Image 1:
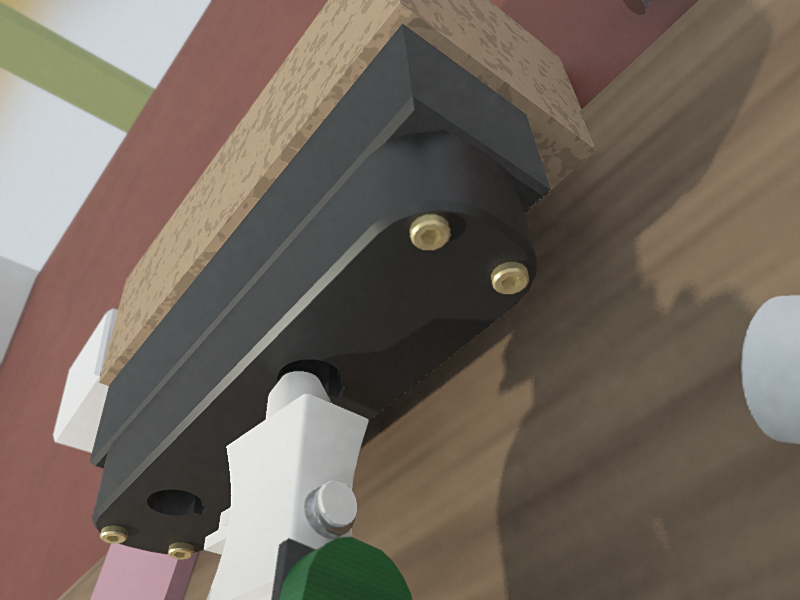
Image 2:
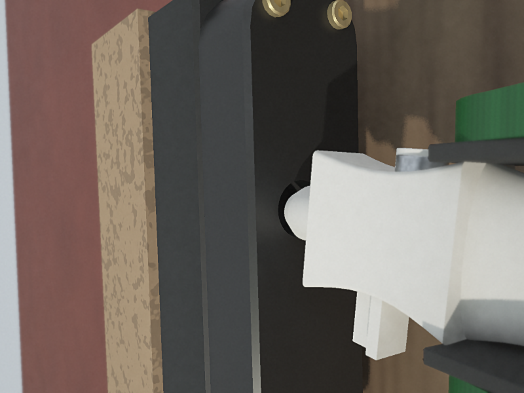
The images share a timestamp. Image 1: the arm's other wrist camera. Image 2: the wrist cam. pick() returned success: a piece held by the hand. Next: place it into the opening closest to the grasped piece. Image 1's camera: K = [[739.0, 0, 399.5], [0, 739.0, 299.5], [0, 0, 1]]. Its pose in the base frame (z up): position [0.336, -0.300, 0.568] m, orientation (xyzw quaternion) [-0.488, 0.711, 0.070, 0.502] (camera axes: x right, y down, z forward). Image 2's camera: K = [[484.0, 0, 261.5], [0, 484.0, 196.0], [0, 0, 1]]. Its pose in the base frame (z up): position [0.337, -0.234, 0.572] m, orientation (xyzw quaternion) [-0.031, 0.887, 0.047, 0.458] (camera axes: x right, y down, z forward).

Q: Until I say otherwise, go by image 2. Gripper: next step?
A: Tilt the piece's back end 5° up in the image, pivoting on its tip. Roll it 3° counterclockwise, as seen from its back end. Shift the piece 1.5 mm farther from the camera. Then push it straight in.
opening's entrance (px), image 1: [309, 379]
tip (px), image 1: [300, 382]
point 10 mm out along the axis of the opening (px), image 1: [308, 438]
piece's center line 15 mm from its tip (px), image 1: [291, 479]
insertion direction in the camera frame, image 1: [-0.06, -0.73, 0.68]
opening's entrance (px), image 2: [301, 208]
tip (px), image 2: [298, 210]
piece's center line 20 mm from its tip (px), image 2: [400, 233]
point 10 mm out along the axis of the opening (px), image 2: [345, 212]
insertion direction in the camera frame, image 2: [-0.58, -0.03, 0.82]
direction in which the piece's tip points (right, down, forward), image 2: [-0.58, -0.12, 0.80]
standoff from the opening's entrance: 1.0 mm
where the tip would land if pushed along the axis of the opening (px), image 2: [294, 209]
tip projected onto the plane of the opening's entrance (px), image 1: [300, 376]
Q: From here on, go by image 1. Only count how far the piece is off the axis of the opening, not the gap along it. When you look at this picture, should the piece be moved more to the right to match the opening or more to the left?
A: right
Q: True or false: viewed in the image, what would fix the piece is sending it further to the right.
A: True
